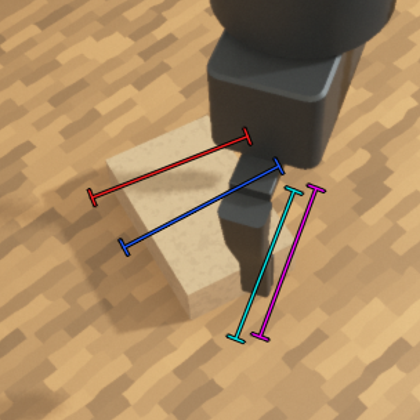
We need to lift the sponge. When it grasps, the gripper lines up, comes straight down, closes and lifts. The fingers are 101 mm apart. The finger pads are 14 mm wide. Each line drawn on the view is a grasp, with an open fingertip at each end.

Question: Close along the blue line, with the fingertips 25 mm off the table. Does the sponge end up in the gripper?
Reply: Yes.
